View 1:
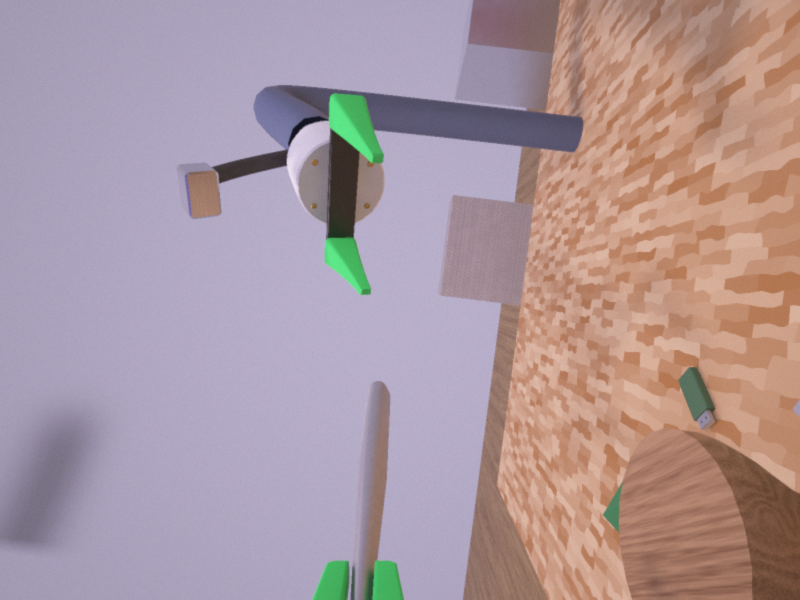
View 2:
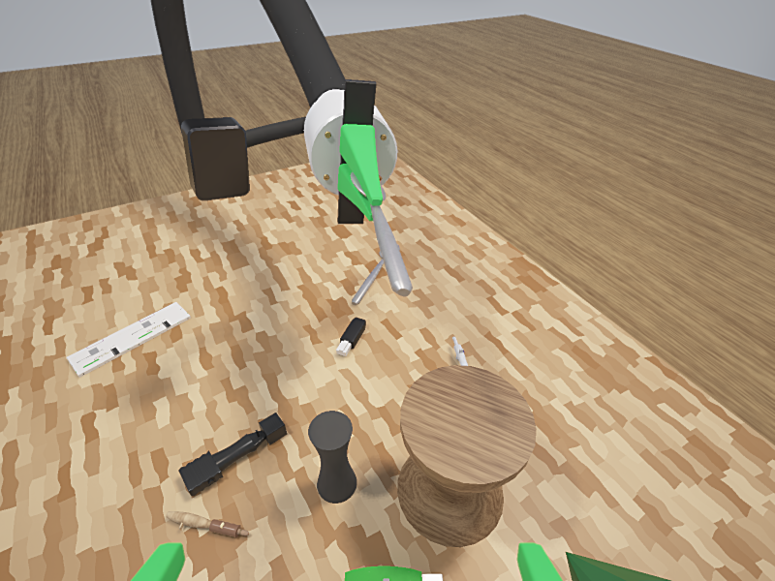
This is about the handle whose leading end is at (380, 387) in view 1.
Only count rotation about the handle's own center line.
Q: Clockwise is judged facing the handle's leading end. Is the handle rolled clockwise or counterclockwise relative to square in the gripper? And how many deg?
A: 23° clockwise
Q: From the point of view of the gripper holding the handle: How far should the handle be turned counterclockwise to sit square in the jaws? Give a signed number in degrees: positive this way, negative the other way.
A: -23
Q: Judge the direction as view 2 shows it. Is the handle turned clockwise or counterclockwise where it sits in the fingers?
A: clockwise
